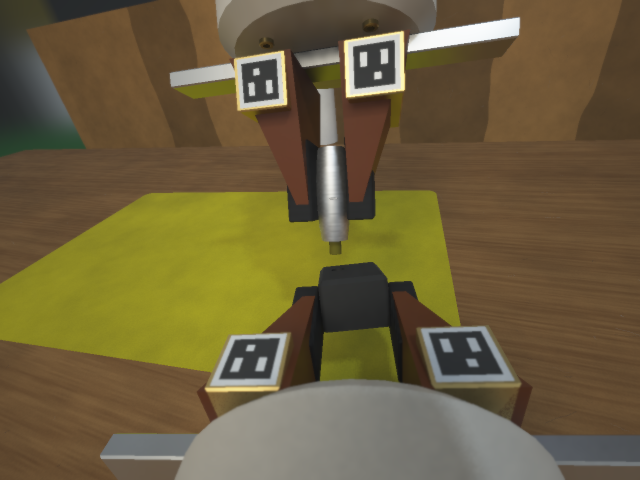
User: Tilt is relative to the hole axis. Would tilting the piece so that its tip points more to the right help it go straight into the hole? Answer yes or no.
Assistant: yes
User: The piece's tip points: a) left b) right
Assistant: a
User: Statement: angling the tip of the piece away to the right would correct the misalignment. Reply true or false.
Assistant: true
